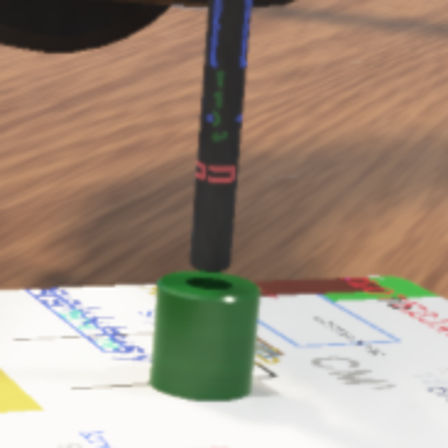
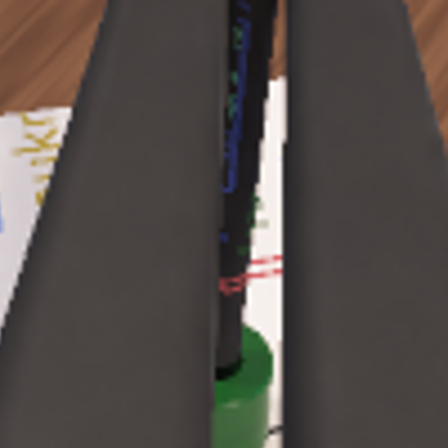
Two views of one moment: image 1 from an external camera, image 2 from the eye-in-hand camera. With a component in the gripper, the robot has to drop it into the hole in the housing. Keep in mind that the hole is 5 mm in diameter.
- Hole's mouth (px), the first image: (209, 283)
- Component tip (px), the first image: (209, 266)
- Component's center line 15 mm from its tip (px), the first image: (220, 129)
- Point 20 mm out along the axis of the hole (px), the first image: (225, 95)
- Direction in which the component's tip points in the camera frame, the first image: [-0.06, 0.92, 0.38]
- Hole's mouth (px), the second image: (217, 359)
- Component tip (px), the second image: (217, 352)
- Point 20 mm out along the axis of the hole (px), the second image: (225, 221)
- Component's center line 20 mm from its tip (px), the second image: (233, 194)
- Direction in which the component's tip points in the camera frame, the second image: [-0.07, 0.83, 0.56]
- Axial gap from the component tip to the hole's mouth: 1.8 mm
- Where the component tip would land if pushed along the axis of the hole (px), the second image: (217, 363)
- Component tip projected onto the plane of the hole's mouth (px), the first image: (208, 282)
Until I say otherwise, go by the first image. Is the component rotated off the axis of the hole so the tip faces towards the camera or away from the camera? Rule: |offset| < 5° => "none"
Away
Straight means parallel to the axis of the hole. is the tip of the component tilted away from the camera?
yes
